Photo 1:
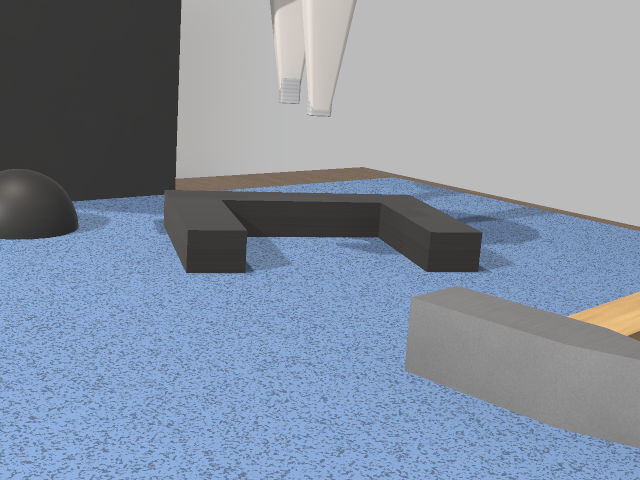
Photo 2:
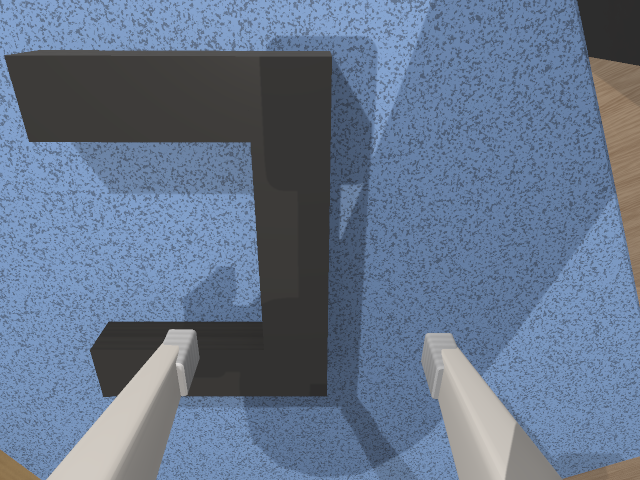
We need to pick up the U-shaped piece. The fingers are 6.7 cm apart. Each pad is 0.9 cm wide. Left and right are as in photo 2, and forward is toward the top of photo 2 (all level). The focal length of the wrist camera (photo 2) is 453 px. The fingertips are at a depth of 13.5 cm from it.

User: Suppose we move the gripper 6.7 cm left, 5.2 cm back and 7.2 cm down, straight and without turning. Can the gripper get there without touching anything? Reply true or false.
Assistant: false

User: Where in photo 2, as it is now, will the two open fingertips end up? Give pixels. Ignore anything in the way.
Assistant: (107, 331) and (245, 332)

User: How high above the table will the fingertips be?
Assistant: -0.2 cm
